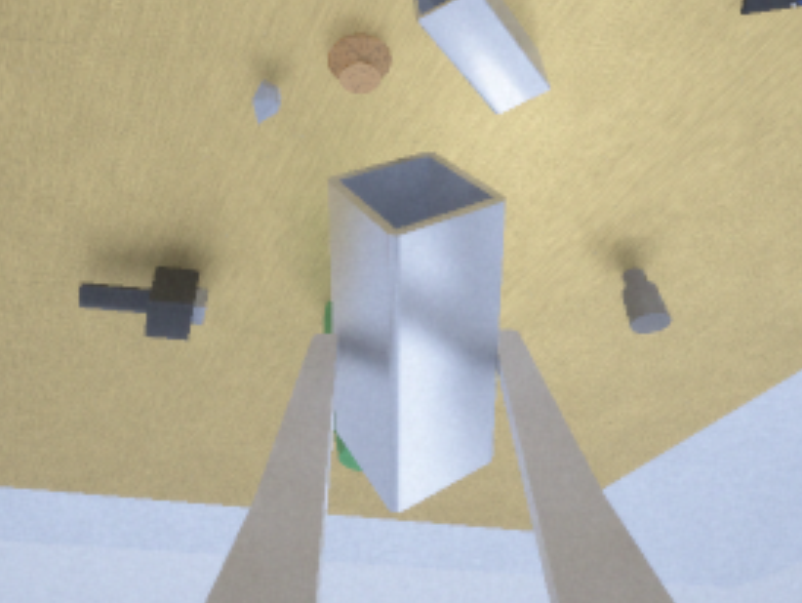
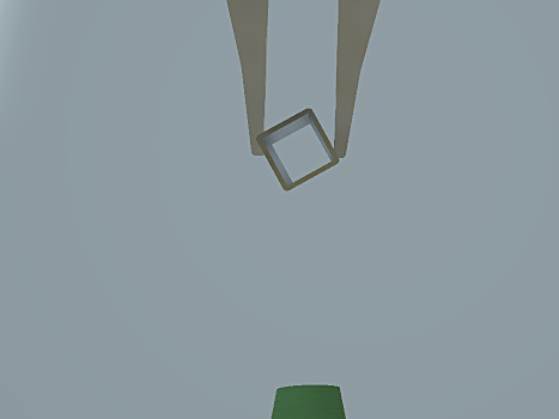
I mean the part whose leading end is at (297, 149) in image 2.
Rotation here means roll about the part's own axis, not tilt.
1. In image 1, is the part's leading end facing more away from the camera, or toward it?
toward
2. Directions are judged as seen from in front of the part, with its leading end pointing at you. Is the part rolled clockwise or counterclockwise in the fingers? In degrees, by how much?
counterclockwise, 30 deg
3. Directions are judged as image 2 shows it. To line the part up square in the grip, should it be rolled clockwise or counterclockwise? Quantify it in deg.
clockwise, 30 deg
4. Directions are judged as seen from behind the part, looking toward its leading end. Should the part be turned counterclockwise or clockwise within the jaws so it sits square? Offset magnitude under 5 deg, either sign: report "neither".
counterclockwise
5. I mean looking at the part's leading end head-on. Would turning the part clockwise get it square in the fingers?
yes
